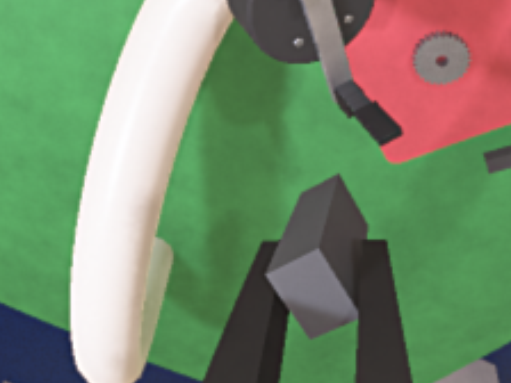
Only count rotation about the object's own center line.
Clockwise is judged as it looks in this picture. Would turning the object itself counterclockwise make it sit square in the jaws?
no
